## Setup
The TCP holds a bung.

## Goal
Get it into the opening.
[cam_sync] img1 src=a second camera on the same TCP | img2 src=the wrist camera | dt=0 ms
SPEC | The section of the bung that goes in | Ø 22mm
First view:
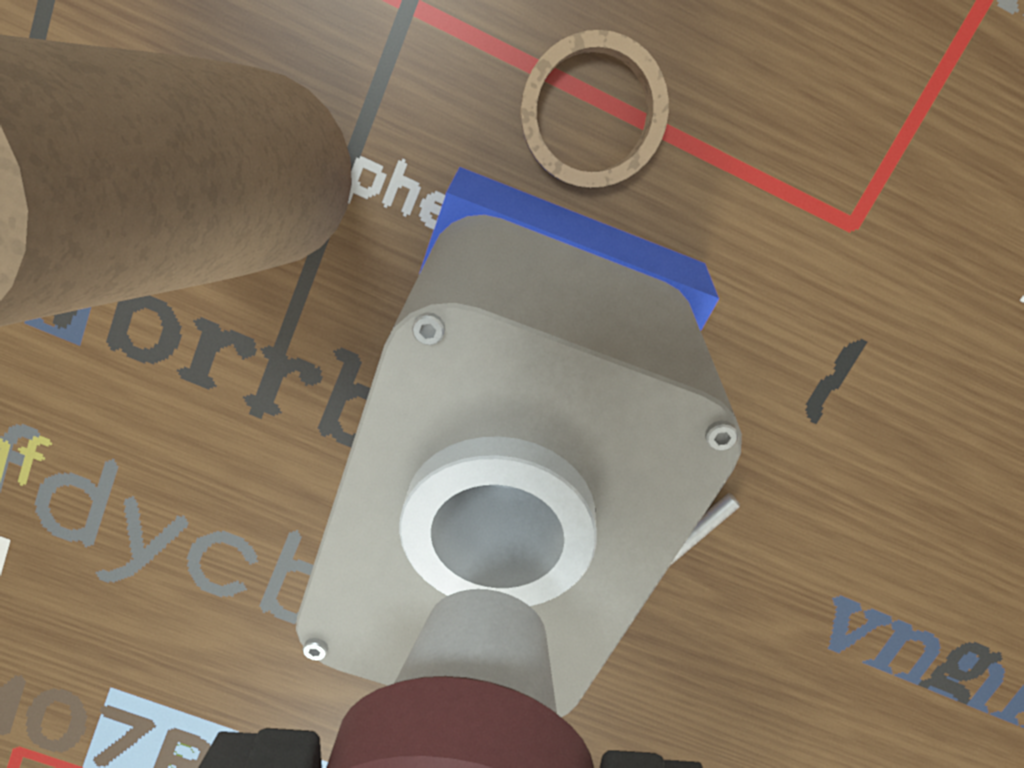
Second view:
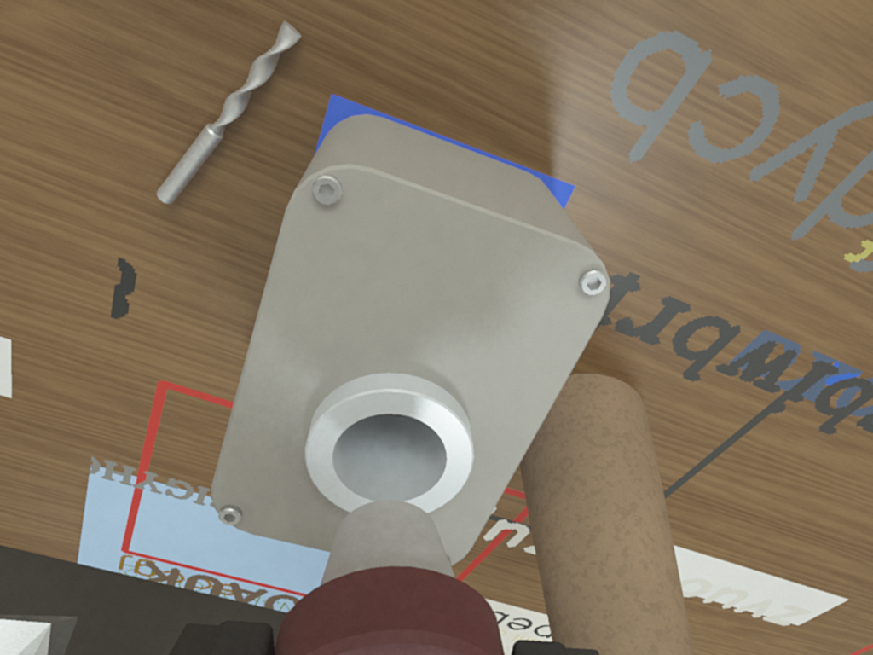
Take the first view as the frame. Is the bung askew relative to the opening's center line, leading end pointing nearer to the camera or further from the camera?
Nearer

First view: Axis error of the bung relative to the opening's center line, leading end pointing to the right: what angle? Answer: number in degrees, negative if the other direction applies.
+2.6

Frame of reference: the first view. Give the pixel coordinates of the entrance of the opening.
(497, 538)

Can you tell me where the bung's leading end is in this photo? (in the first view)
(486, 631)

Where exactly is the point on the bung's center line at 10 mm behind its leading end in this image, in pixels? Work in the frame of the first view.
(476, 693)

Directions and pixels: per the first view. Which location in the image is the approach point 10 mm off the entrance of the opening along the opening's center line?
(492, 582)

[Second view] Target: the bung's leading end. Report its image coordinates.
(386, 538)

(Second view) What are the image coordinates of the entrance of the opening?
(389, 460)

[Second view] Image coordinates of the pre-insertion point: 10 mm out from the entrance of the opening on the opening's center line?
(388, 496)

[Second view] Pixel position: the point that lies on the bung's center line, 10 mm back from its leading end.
(388, 588)

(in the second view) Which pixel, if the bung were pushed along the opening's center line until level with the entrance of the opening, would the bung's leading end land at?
(389, 460)

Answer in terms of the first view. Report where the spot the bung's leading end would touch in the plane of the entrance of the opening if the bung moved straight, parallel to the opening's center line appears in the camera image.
(497, 538)
